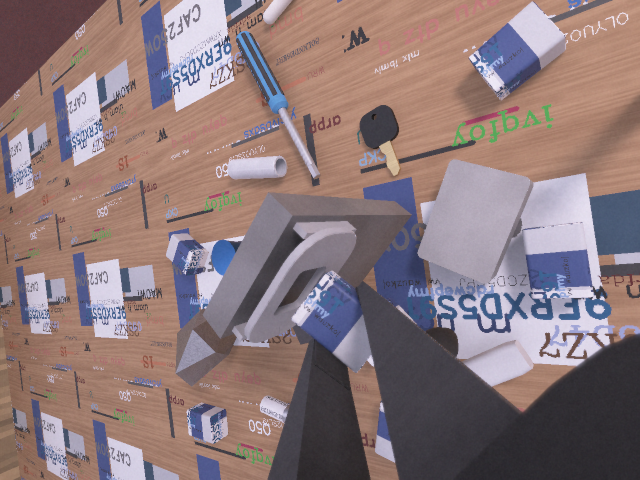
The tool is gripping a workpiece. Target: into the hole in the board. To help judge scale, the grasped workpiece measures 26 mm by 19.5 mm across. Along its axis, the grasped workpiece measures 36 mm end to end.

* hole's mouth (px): [300, 290]
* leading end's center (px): [312, 293]
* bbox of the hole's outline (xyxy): [271, 265, 328, 316]
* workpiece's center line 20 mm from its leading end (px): [346, 321]
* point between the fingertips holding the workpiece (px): [350, 321]
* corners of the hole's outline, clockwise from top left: [301, 271], [328, 265], [300, 307], [271, 316]
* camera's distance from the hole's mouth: 16.6 cm
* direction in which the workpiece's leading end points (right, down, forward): [-0.78, -0.60, 0.16]
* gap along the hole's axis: 3.3 mm
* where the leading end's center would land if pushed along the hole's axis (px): [307, 288]

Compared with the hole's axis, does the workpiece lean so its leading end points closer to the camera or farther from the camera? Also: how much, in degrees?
13.7° closer

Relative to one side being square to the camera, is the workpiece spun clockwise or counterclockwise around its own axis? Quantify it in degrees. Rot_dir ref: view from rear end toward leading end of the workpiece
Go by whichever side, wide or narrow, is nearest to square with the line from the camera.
14.8° counterclockwise

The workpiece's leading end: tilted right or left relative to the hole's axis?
left

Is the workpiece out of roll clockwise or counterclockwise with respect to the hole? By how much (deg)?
16.4° clockwise

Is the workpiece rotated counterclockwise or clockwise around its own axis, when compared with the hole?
clockwise

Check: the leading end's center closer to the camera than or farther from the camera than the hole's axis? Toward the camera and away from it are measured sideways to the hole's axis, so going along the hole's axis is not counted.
farther

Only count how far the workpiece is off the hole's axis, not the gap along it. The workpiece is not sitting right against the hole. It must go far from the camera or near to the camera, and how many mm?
Near to the camera, by 4.2 mm.
